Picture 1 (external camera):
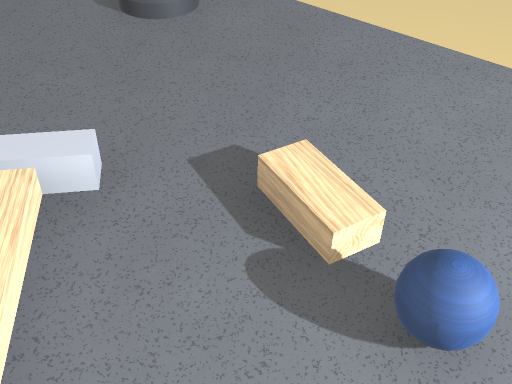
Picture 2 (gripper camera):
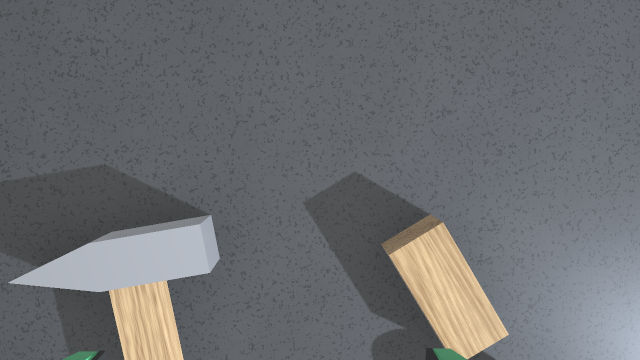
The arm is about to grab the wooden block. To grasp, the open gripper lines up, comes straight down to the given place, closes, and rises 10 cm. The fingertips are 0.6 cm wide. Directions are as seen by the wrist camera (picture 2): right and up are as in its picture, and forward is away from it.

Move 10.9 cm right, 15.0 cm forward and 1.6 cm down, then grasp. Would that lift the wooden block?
Yes

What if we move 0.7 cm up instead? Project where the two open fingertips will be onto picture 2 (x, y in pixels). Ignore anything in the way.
(106, 335) and (425, 333)

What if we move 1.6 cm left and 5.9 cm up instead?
(54, 160) and (374, 164)
